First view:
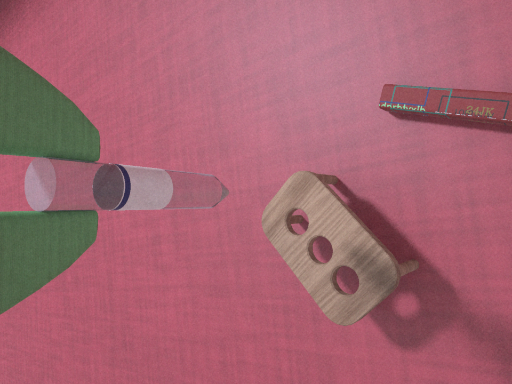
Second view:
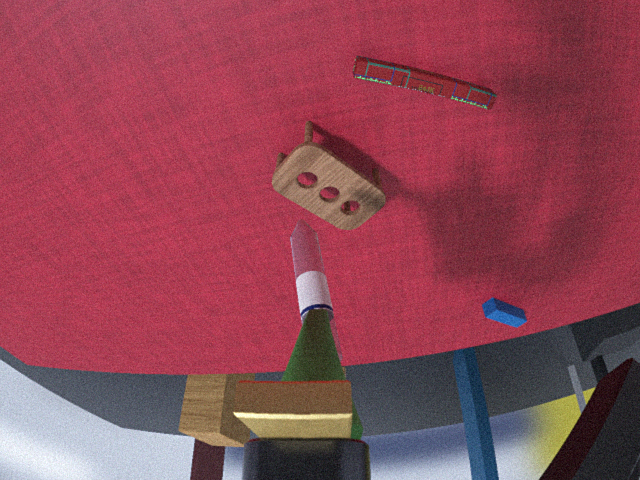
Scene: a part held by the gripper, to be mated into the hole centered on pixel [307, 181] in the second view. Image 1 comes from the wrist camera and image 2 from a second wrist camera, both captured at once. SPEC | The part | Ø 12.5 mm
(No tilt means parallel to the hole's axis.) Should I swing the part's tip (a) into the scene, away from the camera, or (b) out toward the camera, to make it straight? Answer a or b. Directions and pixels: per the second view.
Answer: b
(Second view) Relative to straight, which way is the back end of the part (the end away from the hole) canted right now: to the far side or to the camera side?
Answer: Camera side
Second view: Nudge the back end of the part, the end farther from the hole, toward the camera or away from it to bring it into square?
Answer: Away from it
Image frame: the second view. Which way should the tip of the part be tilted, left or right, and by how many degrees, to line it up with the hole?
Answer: Right, 8 degrees
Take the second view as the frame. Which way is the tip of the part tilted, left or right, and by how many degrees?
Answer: Left, 8 degrees
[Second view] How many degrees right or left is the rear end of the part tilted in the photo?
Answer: 8° right.
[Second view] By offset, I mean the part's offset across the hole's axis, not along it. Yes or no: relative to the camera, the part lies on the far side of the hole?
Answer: No
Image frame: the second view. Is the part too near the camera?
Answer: Yes
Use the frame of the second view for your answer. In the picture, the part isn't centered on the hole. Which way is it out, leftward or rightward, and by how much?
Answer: Leftward, 2.2 mm
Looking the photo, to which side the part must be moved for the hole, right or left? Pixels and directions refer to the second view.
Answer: Right
